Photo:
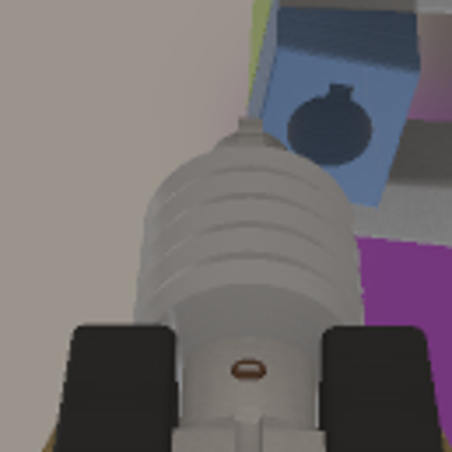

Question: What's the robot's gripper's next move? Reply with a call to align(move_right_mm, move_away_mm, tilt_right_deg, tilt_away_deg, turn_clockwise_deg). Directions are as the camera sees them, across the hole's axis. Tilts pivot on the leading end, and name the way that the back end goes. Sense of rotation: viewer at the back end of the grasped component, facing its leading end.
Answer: align(9.9, 0.7, -1, 8, 11)
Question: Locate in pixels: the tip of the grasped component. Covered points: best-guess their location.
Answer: [250, 167]
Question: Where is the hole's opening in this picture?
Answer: [329, 131]
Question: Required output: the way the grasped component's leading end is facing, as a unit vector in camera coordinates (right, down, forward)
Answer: [0.01, -0.59, 0.81]
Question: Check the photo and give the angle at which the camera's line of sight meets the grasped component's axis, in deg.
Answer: 28
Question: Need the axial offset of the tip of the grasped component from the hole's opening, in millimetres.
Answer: 9
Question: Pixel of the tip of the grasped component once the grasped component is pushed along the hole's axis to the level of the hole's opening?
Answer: [251, 126]
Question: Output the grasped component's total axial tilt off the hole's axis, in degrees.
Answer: 9
